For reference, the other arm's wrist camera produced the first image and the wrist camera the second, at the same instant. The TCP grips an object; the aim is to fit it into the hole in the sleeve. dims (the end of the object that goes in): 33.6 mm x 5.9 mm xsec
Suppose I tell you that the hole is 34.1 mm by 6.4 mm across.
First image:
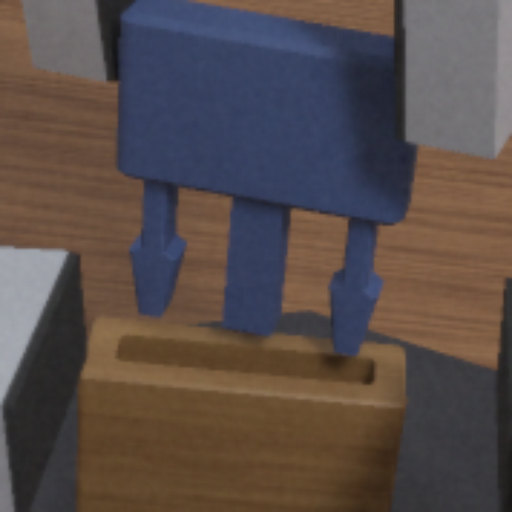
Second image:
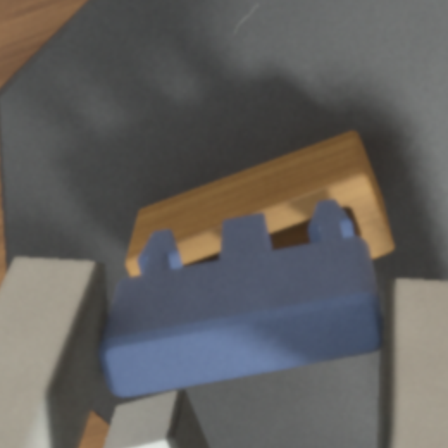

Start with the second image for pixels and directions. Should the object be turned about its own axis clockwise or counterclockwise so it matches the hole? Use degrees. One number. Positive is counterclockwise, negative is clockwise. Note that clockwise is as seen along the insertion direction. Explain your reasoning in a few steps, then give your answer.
Across its leading end, its midline runs from (155, 248) to (339, 215)
Matched to the hole, that would run from (160, 263) to (335, 199)
So it's rolled about 10° clockwise
So: 10
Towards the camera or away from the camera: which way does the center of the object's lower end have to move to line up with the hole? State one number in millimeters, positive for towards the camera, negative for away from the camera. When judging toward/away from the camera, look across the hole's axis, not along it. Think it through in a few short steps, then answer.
The second image: leading end at (247, 232), hole at (259, 256)
The first image: leading end at (251, 323), hole at (247, 359)
Let g be the gap along the axis, d the offset away from the second image's camera, and s the offset to the right in the second image
s ≈ -2.1 mm
In the second image it looks -3.9 mm out along the axis: 0.38 g + 0.93 d + 0.01 s = -3.9
In the first image it looks 4.8 mm out along the axis: 0.83 g - 0.5 d - 0.23 s = 4.8
Solving: g = 2.2 mm, d = -5.1 mm
So: -5.1
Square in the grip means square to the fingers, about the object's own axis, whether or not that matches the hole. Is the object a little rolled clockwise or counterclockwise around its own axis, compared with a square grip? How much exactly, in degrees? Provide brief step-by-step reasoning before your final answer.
Across its leading end, its midline runs from (155, 248) to (339, 215)
Square in the fingers, that would run from (152, 229) to (341, 234)
So it's rolled about 13° counterclockwise
So: 13 degrees counterclockwise
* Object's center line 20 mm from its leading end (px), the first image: (263, 191)
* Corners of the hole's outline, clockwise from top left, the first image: (121, 334), (375, 358), (375, 385), (114, 360)
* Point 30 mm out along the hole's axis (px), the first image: (264, 154)
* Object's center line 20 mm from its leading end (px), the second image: (245, 281)
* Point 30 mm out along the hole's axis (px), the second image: (258, 335)
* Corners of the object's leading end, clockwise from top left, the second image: (151, 232), (336, 197), (342, 231), (159, 265)
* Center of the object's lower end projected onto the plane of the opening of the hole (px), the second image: (247, 227)
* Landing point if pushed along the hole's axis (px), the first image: (250, 337)
